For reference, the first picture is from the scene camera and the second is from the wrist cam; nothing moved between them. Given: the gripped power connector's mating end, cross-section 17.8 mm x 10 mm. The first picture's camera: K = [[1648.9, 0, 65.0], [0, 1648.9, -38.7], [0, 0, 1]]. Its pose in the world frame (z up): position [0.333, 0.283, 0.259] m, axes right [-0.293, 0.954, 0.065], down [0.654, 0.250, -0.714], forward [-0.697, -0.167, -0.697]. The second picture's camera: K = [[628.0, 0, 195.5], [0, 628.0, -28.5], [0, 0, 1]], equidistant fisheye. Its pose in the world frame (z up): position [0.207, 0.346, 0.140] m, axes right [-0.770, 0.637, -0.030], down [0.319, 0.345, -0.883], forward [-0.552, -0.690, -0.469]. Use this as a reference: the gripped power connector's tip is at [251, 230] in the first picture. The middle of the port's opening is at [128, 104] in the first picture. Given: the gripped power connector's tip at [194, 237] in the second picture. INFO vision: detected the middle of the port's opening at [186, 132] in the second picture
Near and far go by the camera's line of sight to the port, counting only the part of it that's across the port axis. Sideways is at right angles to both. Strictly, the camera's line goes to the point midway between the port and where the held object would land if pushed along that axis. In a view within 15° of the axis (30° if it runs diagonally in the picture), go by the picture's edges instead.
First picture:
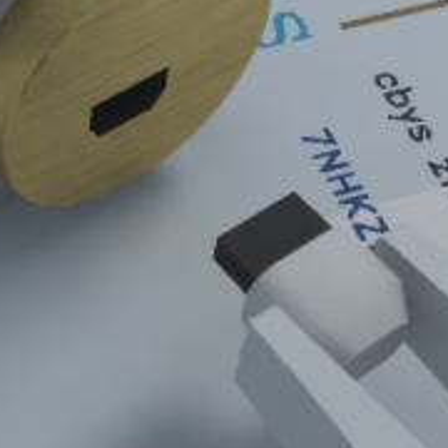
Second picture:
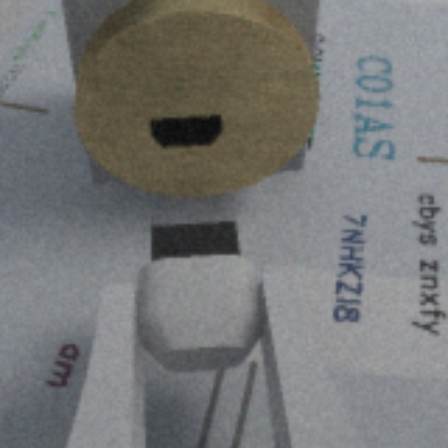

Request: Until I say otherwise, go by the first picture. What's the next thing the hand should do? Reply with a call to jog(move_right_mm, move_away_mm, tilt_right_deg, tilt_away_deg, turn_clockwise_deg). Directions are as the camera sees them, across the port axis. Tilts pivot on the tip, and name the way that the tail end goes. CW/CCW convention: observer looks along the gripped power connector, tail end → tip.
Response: jog(-0.1, 0.1, 0, 0, 0)
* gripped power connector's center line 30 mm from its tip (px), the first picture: [373, 356]
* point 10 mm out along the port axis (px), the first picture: [162, 139]
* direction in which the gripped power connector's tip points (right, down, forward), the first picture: [-0.60, -0.59, 0.55]
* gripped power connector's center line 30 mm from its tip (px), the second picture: [203, 359]
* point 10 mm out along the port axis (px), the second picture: [188, 159]
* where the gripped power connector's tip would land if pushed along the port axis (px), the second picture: [186, 131]
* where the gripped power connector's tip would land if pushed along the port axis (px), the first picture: [128, 104]
